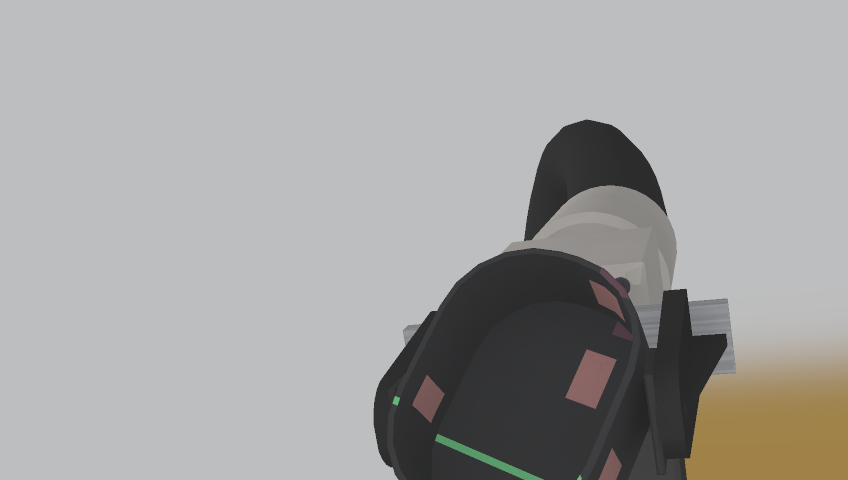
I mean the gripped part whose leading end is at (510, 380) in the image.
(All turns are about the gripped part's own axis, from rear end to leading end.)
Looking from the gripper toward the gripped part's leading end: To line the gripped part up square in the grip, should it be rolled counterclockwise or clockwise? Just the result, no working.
clockwise
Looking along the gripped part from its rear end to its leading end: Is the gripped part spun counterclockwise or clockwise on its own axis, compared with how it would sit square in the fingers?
counterclockwise
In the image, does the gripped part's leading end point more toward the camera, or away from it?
toward
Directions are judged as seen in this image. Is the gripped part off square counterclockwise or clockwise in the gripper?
clockwise
